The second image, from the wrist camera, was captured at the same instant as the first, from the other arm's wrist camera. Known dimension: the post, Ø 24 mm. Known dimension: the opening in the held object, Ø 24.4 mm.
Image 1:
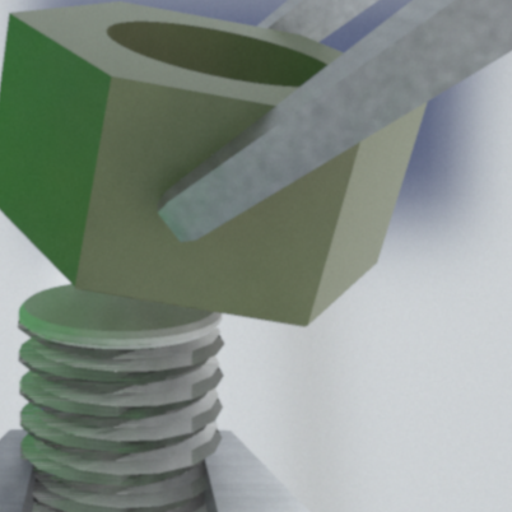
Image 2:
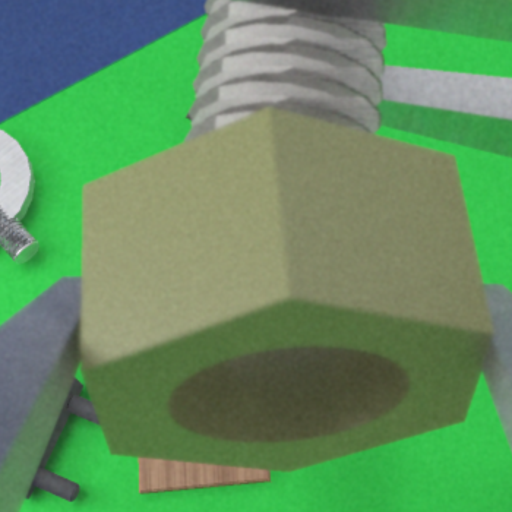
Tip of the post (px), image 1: [120, 303]
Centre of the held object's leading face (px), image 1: [183, 232]
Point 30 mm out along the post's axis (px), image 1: [121, 30]
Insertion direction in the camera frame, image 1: [-0.01, 0.97, 0.23]
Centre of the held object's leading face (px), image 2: [271, 222]
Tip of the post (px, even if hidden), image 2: [279, 179]
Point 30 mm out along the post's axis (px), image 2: [251, 434]
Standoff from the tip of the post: 8.2 mm
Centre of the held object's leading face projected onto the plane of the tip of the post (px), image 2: [278, 155]
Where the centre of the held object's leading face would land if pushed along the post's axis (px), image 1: [182, 303]

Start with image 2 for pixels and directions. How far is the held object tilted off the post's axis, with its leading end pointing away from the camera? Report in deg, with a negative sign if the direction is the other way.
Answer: 10.5

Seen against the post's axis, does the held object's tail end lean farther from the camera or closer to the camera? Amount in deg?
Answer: Closer, 10.5 degrees

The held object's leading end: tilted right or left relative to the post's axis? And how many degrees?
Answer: Left, 10.5 degrees

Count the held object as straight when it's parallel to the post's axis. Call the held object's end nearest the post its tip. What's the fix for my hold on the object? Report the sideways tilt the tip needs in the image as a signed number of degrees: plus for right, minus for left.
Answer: 10.5°

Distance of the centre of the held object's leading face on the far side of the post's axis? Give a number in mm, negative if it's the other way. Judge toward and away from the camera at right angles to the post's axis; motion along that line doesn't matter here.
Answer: -7.0

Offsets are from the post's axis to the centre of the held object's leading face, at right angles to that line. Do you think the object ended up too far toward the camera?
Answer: Yes

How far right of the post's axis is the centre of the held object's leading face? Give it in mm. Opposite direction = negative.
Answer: -0.4
